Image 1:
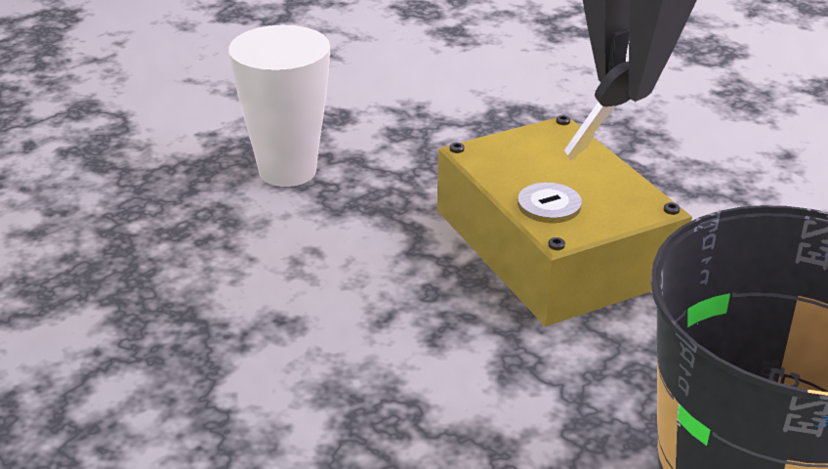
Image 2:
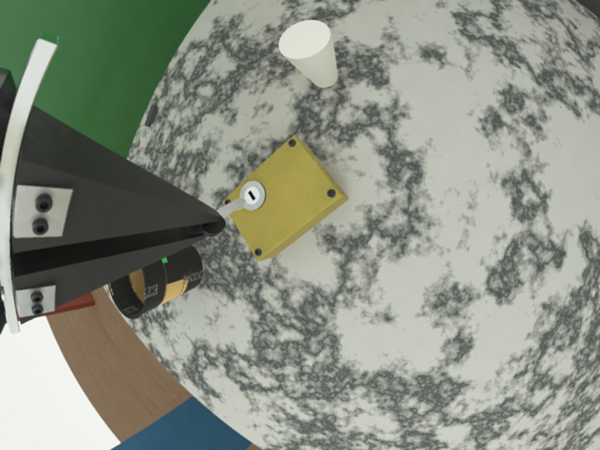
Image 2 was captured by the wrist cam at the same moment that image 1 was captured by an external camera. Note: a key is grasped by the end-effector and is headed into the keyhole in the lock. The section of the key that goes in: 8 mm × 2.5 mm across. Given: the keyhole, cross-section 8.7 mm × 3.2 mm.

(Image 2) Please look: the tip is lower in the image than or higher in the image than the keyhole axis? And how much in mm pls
5.0 mm lower
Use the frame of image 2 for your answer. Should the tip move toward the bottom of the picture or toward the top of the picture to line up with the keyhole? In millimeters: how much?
5.0 mm up
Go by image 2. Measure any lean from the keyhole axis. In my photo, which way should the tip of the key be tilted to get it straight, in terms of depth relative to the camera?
Away from the camera
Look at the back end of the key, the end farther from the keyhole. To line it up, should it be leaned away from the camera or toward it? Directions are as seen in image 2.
Toward it
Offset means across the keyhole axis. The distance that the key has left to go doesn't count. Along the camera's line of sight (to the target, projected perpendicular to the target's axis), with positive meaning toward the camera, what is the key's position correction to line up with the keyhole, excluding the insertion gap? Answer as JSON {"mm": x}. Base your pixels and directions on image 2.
{"mm": -5.0}
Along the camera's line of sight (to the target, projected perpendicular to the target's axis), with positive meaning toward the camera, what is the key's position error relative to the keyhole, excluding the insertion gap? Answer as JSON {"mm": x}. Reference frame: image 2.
{"mm": 5.0}
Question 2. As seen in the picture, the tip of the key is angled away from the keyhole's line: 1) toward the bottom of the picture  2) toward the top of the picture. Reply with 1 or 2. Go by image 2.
2
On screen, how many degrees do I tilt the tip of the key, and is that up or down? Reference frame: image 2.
25°, down
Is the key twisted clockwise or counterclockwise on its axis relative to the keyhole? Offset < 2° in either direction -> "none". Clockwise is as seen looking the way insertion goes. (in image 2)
counterclockwise
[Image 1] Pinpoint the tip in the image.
(569, 157)
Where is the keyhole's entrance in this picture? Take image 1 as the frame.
(549, 199)
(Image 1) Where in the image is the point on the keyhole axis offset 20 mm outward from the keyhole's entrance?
(553, 153)
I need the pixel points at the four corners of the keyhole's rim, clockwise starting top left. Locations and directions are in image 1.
(537, 200), (557, 194), (562, 198), (542, 204)
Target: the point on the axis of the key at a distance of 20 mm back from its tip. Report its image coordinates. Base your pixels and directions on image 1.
(597, 119)
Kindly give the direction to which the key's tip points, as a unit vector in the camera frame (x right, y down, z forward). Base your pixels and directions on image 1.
[-0.39, 0.63, 0.67]
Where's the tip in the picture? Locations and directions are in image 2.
(244, 201)
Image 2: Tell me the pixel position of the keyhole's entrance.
(251, 195)
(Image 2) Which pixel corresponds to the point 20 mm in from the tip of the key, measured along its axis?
(227, 211)
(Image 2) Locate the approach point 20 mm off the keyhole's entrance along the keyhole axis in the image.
(237, 192)
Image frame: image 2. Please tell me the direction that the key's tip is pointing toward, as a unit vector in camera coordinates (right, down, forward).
[0.43, -0.41, 0.81]
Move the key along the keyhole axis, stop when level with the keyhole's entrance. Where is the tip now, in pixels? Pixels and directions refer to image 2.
(256, 202)
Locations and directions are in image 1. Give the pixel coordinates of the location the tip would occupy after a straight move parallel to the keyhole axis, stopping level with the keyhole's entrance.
(566, 195)
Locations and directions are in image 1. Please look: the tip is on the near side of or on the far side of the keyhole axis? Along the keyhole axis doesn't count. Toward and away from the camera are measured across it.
far side
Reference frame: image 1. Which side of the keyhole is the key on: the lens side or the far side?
the far side
